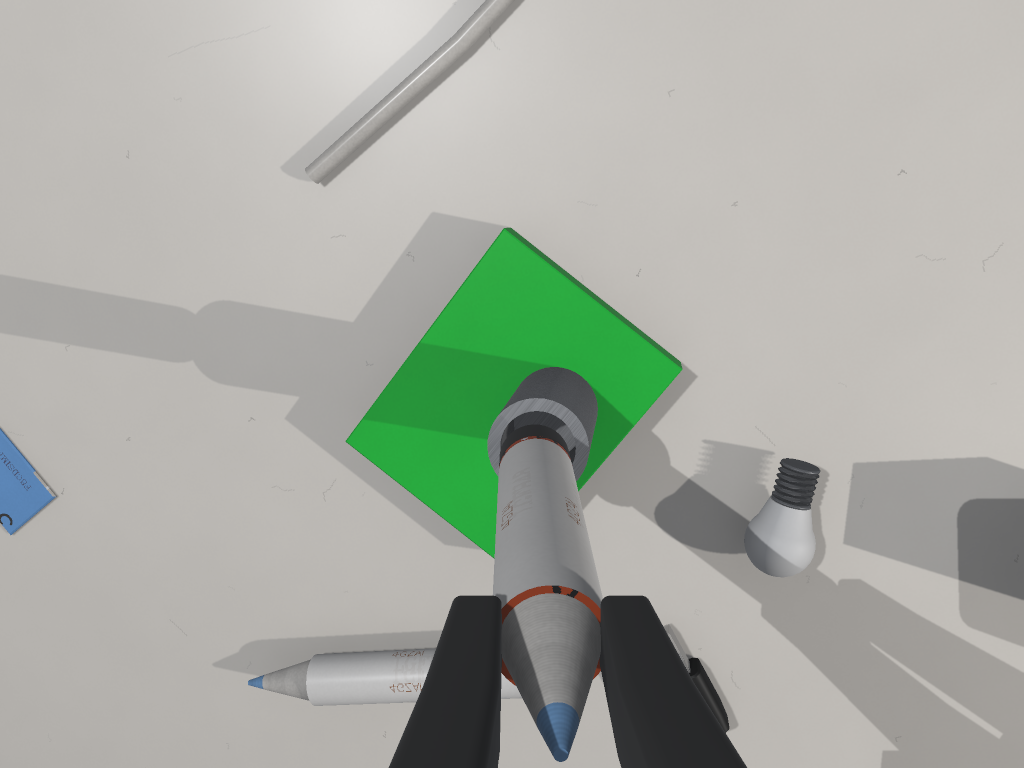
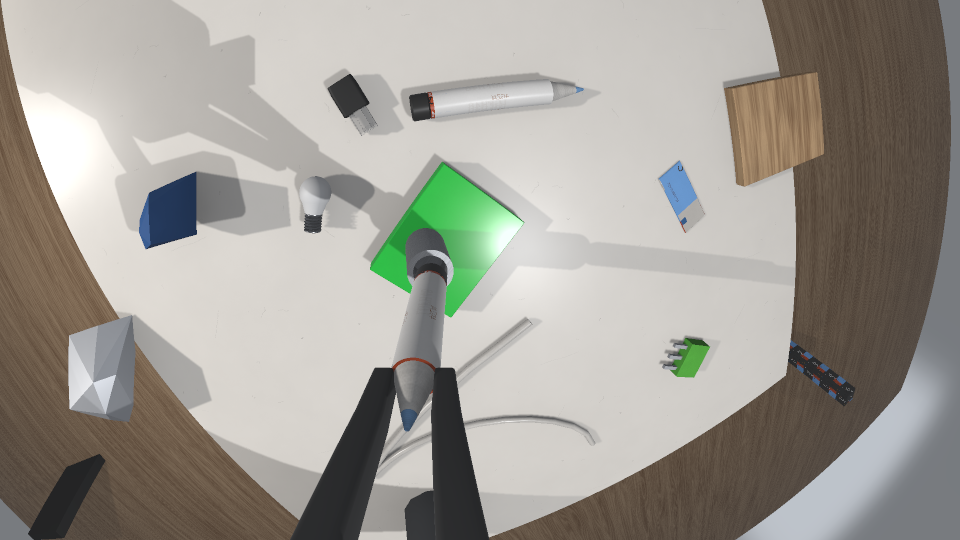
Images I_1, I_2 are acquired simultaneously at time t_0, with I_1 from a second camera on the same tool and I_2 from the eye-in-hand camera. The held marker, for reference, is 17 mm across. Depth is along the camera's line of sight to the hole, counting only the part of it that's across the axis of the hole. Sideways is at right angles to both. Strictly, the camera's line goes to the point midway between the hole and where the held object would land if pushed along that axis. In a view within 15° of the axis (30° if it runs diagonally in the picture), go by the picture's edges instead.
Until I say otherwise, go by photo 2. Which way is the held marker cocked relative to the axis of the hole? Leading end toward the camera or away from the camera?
Away
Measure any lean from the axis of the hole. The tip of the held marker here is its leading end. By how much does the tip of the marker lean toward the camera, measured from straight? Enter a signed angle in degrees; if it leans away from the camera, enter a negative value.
-2°
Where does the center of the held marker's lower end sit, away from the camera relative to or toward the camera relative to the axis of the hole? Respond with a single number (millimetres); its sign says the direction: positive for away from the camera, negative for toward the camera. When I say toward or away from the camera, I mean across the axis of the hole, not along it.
-0.1
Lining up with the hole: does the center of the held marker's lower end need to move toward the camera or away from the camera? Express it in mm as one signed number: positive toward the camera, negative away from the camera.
-0.1
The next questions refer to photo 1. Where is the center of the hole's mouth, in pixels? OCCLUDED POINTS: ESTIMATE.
(537, 448)
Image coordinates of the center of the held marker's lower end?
(534, 457)
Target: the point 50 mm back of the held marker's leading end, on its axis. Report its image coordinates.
(541, 535)
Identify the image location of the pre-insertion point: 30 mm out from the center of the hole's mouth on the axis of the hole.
(521, 485)
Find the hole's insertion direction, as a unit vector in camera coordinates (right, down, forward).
[0.15, -0.20, 0.97]
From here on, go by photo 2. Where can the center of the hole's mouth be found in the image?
(430, 272)
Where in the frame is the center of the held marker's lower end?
(431, 277)
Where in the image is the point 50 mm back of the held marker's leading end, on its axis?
(423, 323)
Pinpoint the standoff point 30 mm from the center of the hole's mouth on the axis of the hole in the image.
(435, 295)
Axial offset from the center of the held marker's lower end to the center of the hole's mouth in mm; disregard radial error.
7.9 mm
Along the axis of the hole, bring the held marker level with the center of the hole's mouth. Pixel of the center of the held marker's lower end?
(430, 271)
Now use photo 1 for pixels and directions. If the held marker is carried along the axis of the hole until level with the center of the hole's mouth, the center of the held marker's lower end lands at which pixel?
(538, 448)
